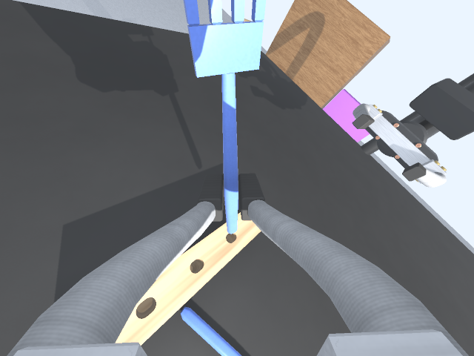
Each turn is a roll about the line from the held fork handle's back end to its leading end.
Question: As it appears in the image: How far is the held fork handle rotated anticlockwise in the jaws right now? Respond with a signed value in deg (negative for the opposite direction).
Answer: 19
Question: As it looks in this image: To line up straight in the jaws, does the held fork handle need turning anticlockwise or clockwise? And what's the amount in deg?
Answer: clockwise, 19°
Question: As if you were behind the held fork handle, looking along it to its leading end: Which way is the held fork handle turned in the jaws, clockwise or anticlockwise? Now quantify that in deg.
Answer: anticlockwise, 19°
